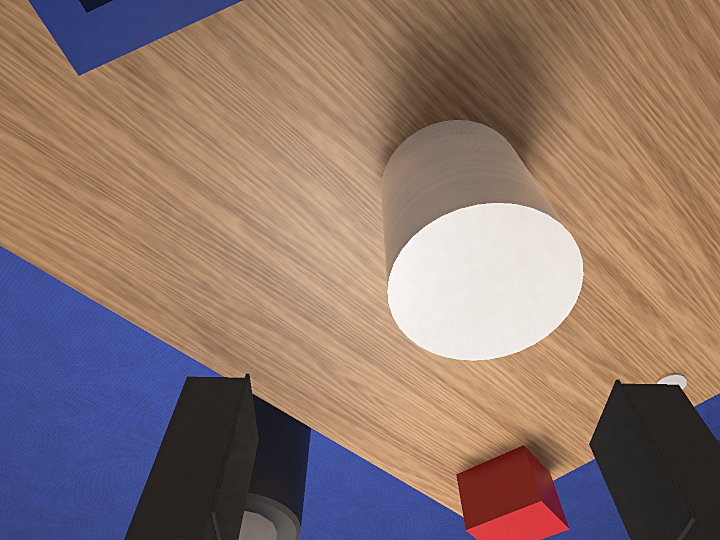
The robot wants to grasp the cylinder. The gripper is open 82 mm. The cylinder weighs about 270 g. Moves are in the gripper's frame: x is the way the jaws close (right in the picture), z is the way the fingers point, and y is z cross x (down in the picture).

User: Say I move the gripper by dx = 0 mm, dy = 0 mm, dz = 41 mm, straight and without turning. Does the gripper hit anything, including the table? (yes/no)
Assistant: no

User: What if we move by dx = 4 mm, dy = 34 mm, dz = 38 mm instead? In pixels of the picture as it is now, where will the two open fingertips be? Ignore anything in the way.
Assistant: [294, 388] and [539, 392]

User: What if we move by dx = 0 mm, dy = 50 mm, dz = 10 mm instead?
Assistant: [275, 495] and [543, 499]

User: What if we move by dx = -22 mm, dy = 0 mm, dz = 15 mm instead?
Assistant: [178, 360] and [493, 366]

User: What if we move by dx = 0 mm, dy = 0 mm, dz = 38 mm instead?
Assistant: [275, 308] and [551, 312]

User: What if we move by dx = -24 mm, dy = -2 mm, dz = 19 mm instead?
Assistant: [172, 344] and [483, 349]

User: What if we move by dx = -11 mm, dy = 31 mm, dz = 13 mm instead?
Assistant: [233, 444] and [516, 449]

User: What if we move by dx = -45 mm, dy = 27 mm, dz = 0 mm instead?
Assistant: [91, 474] and [402, 479]

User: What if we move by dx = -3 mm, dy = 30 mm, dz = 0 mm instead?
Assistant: [253, 484] and [558, 488]
